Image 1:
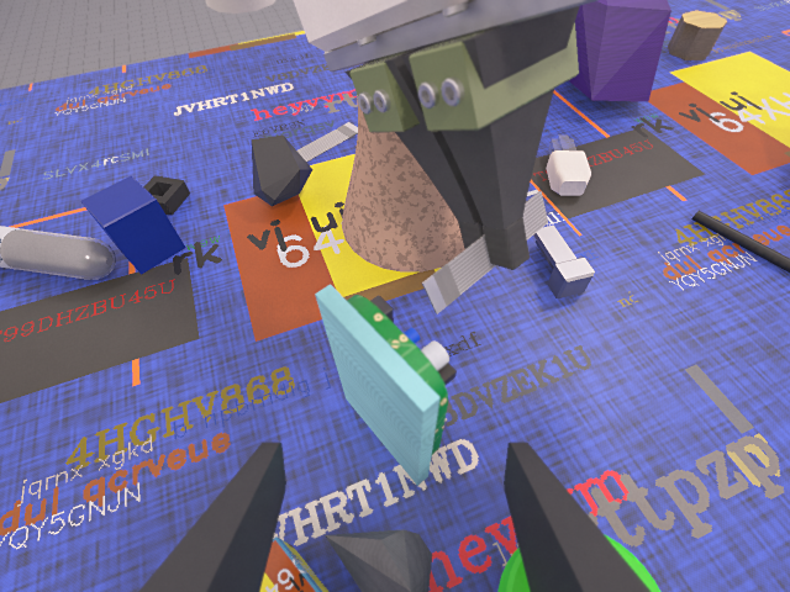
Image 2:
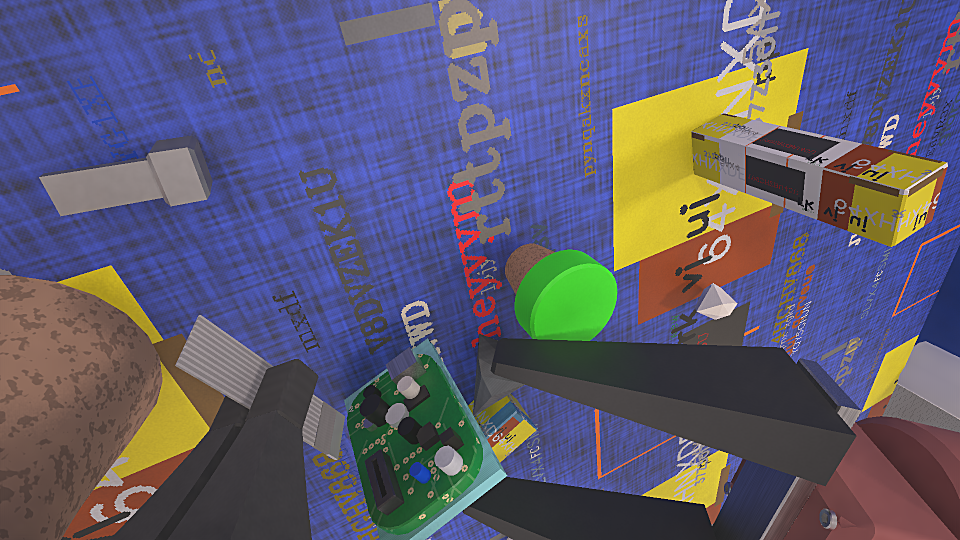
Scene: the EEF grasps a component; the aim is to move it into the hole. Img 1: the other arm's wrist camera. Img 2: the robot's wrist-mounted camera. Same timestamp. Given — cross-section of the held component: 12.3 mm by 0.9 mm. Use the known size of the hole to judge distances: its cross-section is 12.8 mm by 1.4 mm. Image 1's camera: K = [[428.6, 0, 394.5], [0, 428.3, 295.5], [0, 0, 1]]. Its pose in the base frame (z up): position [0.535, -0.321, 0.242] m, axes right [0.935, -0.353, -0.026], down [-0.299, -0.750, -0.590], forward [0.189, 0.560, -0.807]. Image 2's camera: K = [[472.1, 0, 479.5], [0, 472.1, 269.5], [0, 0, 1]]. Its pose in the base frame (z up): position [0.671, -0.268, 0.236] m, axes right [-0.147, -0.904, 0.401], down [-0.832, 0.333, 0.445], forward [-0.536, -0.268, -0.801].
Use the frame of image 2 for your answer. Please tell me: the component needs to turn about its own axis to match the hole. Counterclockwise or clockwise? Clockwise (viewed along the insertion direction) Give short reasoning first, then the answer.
Across its tip, its midline runs from [336, 459] to [343, 416]
Matched to the hole, that would run from [345, 455] to [335, 420]
So it's rolled about 26° clockwise
Final answer: Counterclockwise
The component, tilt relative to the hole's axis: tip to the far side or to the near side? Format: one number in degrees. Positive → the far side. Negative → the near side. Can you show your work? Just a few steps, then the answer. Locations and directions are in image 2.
If it were straight, the component would be seen about 50° from end-on
It's seen about 45° from end-on
Its tail end leans 50 - 45 = 5° to the near side, so its tip points to the far side
Final answer: 5
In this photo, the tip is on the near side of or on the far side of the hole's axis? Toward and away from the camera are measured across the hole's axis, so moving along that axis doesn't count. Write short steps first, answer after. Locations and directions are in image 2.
Image 2: tip at [340, 437], hole at [378, 477]
Image 1: tip at [429, 299], hole at [387, 319]
Let g be the gap along the axis, d the offset away from image 2's camera, and s the offset downward in image 2
s ≈ -2.3 mm
In image 2 it looks 14.8 mm out along the axis: 0.7 g + 0.71 d + 0.01 s = 14.8
In image 1 it looks 13.8 mm out along the axis: 0.95 g - 0.32 d - 0.01 s = 13.8
Solving: g = 16.2 mm, d = 4.9 mm
Final answer: Far side
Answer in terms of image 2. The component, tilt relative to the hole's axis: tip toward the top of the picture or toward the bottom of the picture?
Up
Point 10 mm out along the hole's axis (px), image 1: [414, 300]
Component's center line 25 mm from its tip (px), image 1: [487, 252]
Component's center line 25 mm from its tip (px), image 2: [278, 397]
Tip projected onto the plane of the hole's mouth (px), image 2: [373, 462]
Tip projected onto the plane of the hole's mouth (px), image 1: [388, 329]
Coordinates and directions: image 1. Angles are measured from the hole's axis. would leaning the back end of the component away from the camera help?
yes
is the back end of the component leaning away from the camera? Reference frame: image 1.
no
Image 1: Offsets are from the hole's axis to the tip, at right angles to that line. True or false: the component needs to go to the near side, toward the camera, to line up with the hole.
True
